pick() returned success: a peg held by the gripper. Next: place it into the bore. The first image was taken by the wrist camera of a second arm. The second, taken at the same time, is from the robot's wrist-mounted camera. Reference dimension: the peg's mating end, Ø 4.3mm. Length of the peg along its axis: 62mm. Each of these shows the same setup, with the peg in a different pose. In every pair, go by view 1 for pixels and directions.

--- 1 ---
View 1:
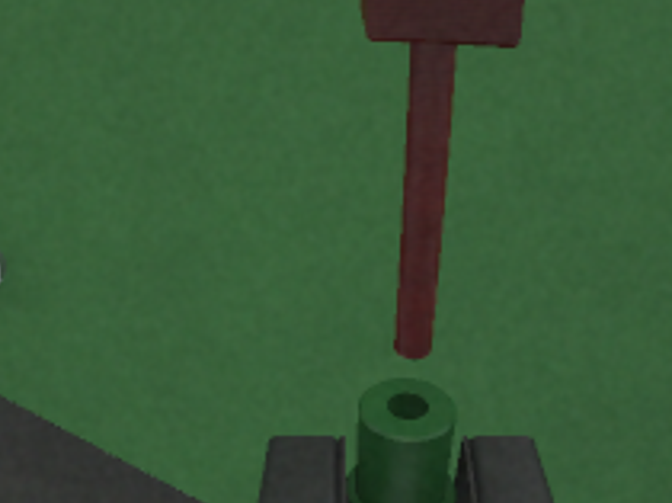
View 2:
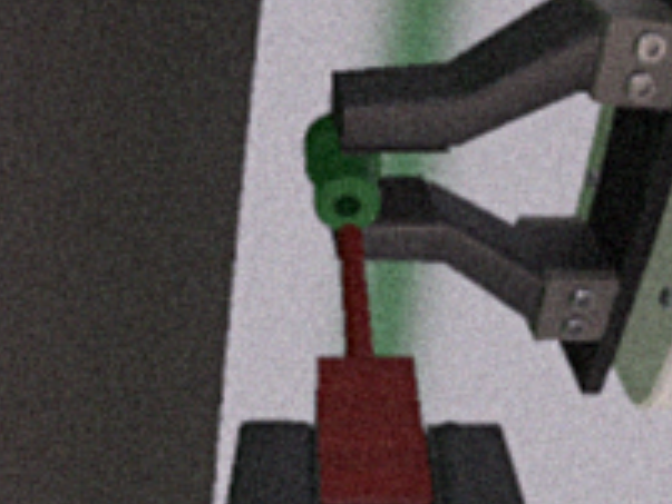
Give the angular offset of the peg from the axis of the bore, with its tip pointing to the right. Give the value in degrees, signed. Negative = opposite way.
0.0
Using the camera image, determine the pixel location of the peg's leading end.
(412,349)
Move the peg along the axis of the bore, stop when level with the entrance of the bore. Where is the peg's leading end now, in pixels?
(407,406)

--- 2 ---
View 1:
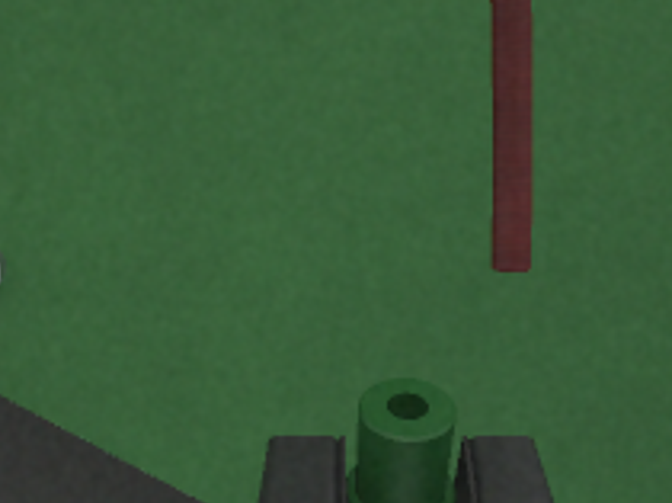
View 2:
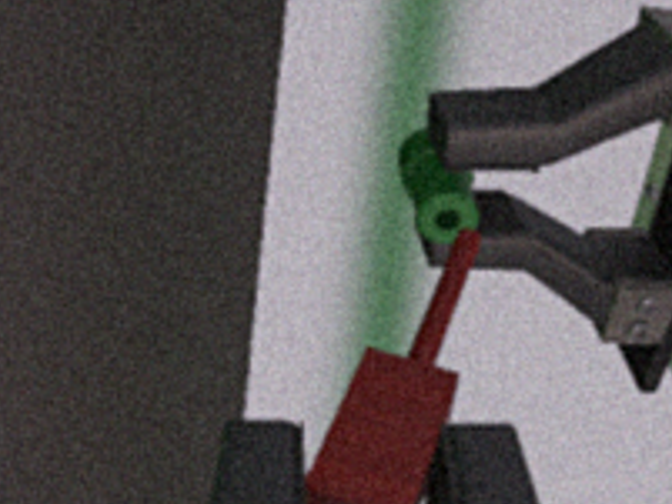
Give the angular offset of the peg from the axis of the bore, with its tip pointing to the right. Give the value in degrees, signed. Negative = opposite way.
5.6
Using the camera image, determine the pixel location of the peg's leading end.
(511,270)
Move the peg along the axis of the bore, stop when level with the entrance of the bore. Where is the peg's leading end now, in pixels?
(489,405)

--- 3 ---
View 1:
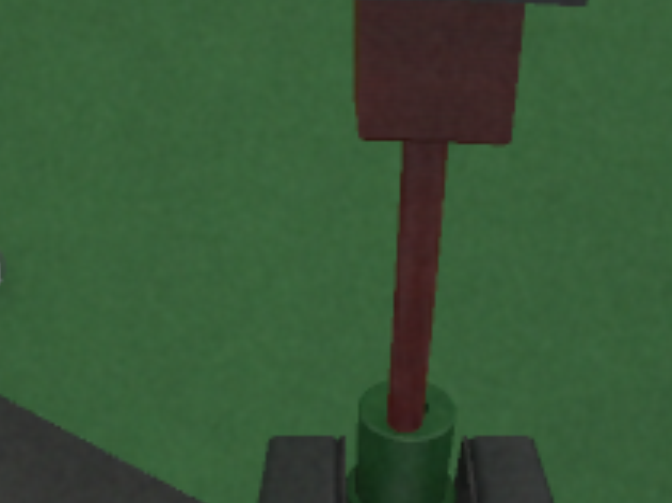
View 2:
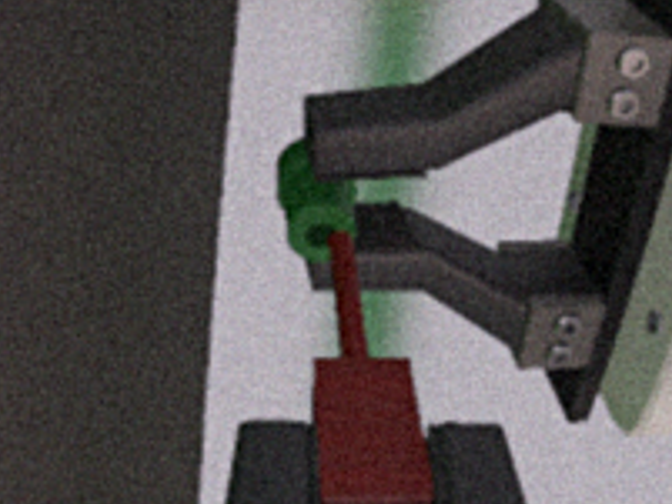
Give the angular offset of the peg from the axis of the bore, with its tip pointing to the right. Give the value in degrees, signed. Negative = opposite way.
0.0
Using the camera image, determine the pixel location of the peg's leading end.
(404,422)
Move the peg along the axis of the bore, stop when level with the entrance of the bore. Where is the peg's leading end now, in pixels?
(404,424)

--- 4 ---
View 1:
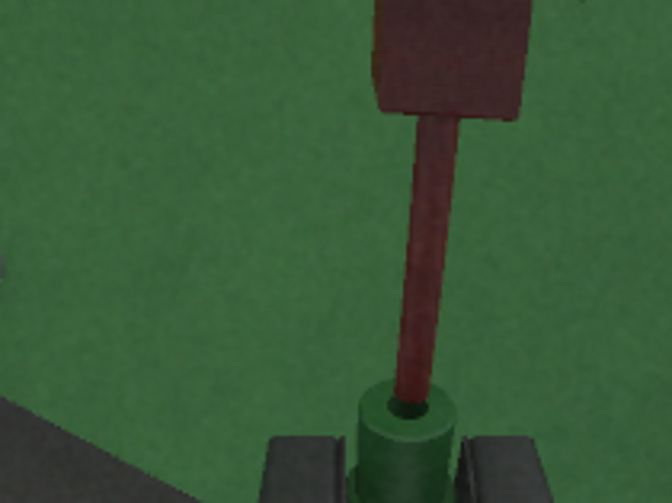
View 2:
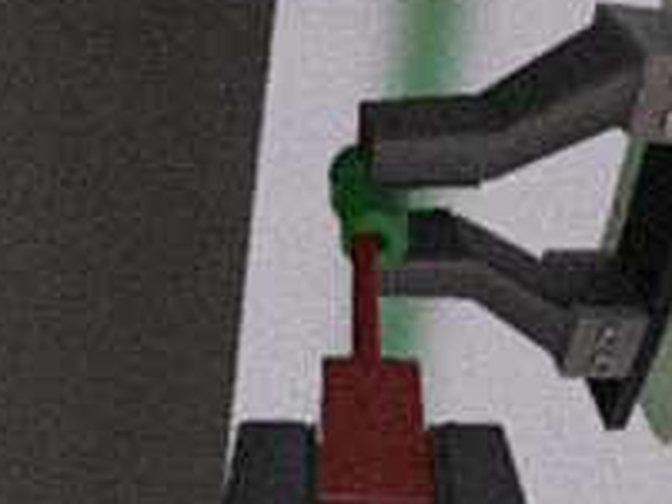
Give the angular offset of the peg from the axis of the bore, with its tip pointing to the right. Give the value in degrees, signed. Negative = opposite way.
-1.0
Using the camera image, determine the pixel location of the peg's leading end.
(411,393)
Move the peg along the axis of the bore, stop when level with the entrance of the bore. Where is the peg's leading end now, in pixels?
(411,394)

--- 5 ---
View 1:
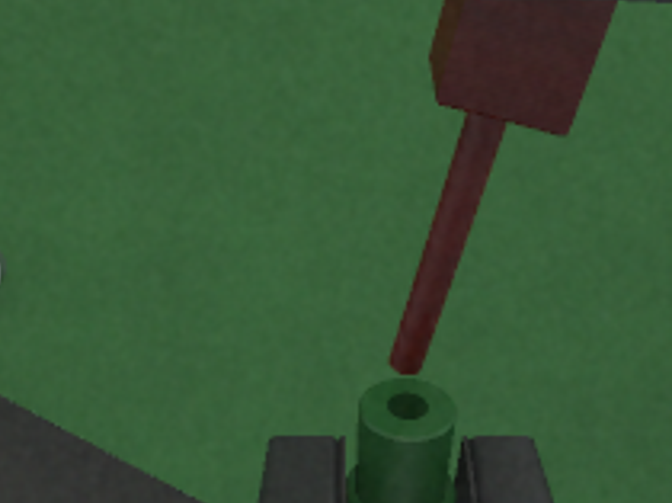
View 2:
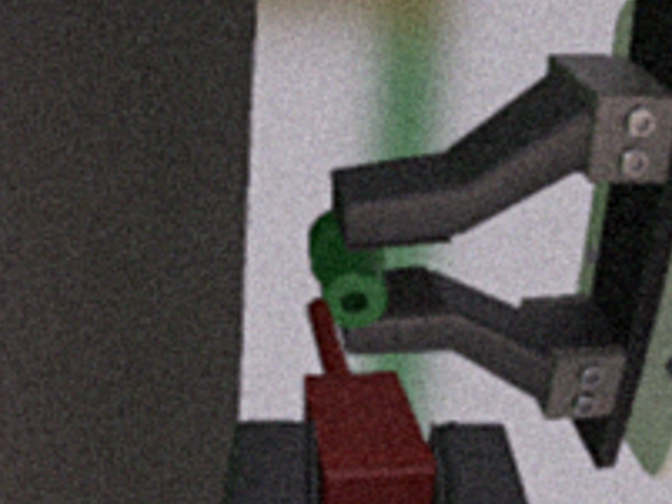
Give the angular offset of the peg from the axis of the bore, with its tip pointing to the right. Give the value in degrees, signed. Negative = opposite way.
-11.2
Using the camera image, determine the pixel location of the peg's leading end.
(404,365)
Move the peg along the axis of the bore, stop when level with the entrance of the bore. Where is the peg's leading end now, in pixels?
(404,372)
